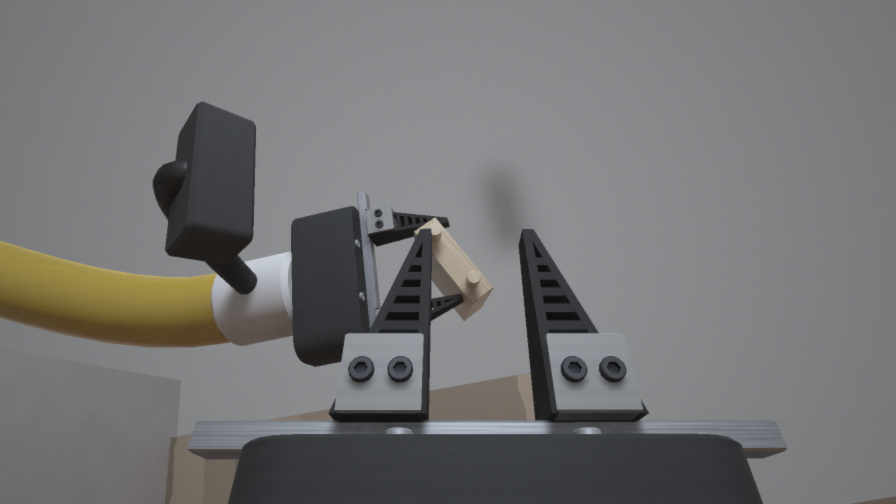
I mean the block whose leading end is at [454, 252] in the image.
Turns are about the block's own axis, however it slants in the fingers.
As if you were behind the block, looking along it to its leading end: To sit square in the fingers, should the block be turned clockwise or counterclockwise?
counterclockwise

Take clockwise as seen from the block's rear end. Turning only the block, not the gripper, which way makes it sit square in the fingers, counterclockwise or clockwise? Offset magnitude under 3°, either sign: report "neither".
counterclockwise
